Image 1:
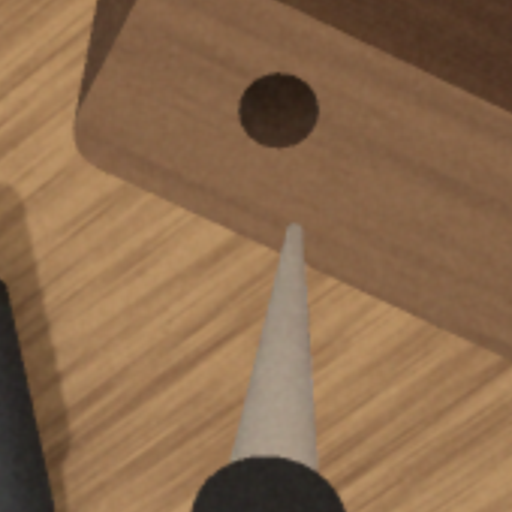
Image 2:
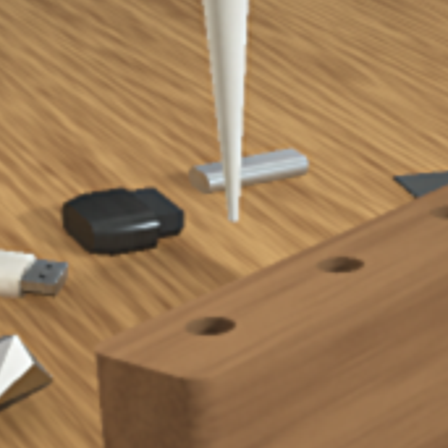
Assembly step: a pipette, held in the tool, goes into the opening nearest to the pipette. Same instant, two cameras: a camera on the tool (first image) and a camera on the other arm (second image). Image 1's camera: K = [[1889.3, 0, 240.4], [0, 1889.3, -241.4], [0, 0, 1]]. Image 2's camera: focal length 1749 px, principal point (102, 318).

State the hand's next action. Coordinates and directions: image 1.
Tilt the pipette's back end 5° to the right and 2° toward the viewer, pivoting on its leading end. Move the pipette 0.6 mm to the left and 4.7 mm toward the viewer. Then push it straight in.
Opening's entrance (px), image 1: (278, 110)
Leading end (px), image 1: (294, 230)
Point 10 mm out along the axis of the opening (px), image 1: (281, 151)
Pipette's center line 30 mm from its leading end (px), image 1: (278, 417)
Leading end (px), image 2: (233, 219)
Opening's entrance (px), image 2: (209, 326)
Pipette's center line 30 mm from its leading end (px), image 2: (226, 34)
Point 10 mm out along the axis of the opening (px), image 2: (206, 267)
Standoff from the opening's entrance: 17.8 mm
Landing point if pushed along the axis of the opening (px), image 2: (239, 324)
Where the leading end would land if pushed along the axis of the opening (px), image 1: (288, 152)

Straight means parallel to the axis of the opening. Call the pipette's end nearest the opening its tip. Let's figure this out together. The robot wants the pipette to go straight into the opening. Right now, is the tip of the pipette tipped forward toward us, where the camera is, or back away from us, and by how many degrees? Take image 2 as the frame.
Back away from us, 5 degrees.

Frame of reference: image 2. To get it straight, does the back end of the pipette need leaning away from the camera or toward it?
Away from the camera
